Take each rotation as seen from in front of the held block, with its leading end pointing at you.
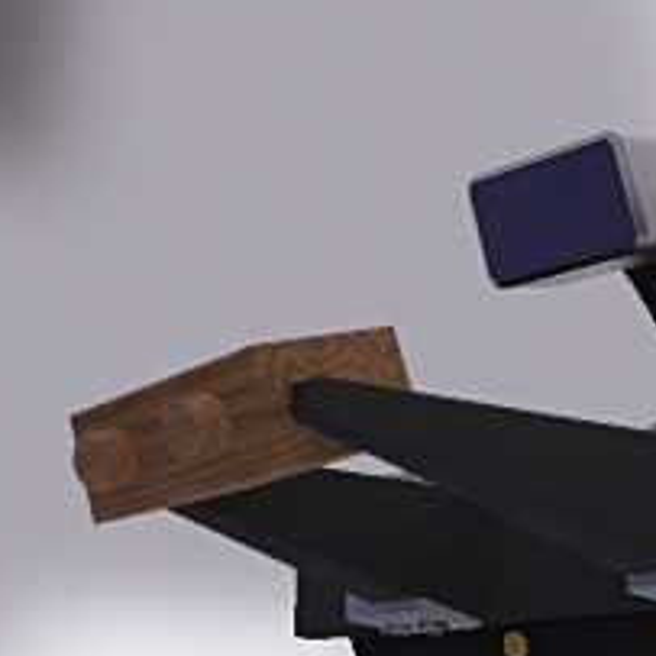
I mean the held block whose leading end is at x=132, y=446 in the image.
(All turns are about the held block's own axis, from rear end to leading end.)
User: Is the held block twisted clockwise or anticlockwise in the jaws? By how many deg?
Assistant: 4° anticlockwise
